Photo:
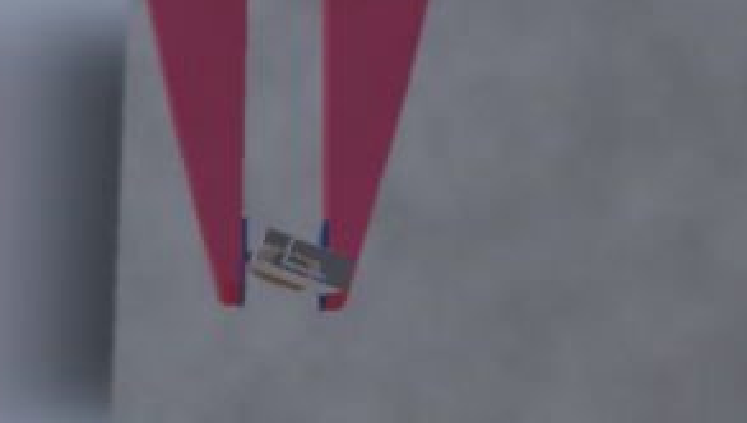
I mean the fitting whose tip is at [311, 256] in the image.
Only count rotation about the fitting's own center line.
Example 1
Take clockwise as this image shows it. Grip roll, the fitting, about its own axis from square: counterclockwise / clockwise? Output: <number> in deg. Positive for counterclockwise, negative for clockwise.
-19
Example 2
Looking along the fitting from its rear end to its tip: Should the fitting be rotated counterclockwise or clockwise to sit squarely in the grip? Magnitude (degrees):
Clockwise, 19°
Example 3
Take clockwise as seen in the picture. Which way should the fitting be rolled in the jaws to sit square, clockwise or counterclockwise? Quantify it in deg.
Counterclockwise, 19°
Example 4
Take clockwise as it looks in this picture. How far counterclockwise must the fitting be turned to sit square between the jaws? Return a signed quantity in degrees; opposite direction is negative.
19
